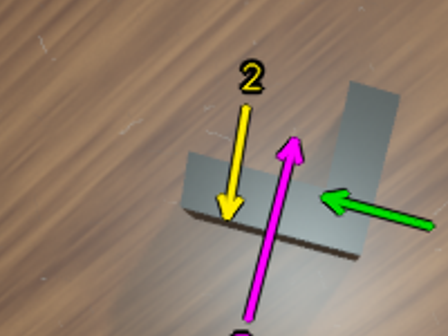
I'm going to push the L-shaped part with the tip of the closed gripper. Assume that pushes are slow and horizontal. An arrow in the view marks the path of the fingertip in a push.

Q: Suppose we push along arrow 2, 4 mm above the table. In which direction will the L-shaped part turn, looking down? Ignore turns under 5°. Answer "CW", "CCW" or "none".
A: CCW
